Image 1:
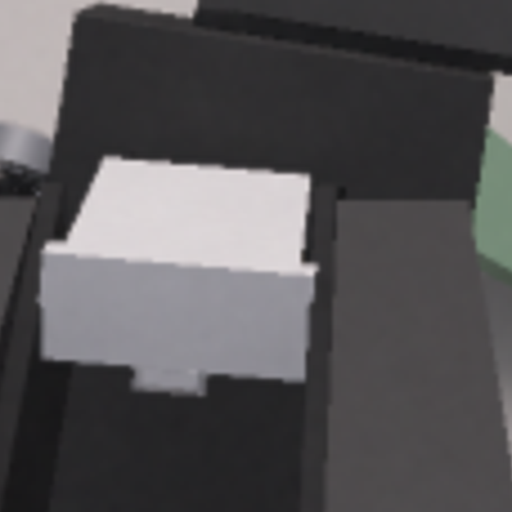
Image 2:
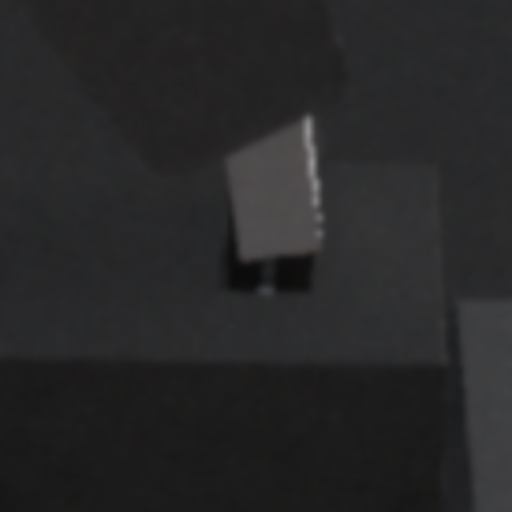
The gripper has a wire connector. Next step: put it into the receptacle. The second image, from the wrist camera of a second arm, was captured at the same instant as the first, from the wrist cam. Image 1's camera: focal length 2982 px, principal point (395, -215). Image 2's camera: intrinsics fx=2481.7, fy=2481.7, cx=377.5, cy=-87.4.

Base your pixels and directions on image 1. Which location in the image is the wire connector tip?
(204, 206)
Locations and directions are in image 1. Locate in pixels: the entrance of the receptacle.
(231, 218)
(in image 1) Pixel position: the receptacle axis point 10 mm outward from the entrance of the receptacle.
(223, 239)
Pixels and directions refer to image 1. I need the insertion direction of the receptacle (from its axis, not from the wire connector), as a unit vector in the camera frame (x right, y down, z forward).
[-0.01, 0.04, 1.00]
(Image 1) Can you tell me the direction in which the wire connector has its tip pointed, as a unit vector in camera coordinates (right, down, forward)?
[0.00, -0.08, 1.00]
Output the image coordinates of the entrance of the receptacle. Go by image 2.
(268, 240)
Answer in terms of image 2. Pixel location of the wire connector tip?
(278, 211)
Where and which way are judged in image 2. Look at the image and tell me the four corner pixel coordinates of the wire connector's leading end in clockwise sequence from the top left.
(237, 172), (313, 163), (322, 254), (241, 264)
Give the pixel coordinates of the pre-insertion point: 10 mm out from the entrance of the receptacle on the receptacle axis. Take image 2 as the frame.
(269, 80)
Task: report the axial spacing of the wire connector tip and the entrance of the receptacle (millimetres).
1.1
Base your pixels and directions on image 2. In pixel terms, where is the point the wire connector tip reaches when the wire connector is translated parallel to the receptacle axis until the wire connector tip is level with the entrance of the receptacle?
(278, 228)
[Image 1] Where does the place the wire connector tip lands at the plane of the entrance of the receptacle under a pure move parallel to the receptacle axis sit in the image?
(205, 204)
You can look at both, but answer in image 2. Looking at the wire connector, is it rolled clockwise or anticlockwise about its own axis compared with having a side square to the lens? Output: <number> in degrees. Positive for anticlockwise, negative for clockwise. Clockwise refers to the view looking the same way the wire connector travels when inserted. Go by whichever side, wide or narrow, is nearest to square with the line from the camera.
-2
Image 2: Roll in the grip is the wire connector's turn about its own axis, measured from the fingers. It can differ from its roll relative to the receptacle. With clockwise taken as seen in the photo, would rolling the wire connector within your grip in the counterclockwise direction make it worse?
No
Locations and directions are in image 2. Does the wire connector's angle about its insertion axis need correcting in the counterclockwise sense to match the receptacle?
No.
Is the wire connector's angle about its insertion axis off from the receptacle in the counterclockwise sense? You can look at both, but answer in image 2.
Yes.
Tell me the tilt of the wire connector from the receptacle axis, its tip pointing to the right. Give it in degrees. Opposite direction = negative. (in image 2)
7
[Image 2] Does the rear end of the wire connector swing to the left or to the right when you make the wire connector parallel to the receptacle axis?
Right
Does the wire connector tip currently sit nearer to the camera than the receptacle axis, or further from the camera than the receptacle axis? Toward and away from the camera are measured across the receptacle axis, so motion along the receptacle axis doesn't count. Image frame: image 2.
Further
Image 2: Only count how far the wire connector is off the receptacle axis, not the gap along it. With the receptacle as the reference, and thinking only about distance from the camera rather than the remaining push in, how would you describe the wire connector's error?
Further from the camera than the target
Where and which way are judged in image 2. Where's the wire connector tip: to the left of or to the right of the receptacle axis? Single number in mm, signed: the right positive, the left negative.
0.6
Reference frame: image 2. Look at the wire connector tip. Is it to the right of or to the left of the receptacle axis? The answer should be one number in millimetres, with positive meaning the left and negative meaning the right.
-0.6
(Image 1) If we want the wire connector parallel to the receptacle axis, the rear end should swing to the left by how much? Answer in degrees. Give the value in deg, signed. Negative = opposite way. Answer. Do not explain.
-1
